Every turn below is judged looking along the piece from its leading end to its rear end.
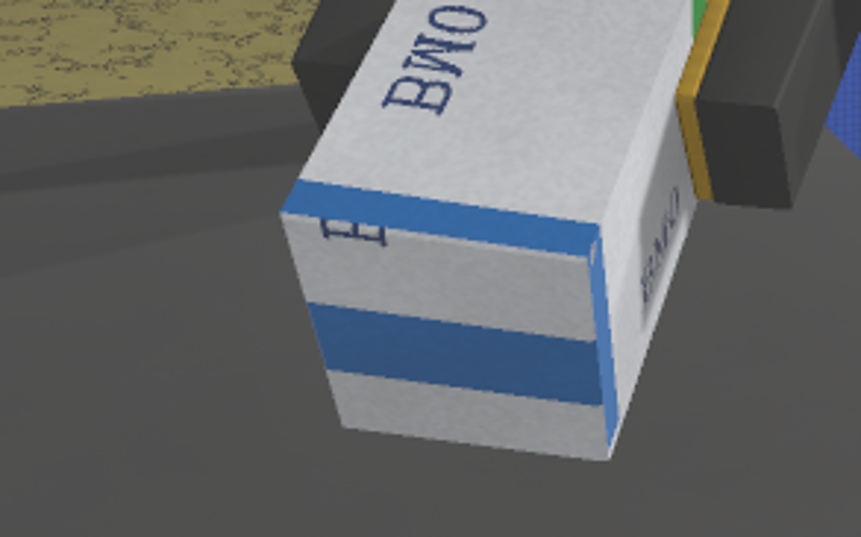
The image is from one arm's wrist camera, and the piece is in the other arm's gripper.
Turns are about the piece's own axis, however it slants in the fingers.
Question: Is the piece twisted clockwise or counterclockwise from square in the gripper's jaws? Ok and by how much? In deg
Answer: 6° clockwise
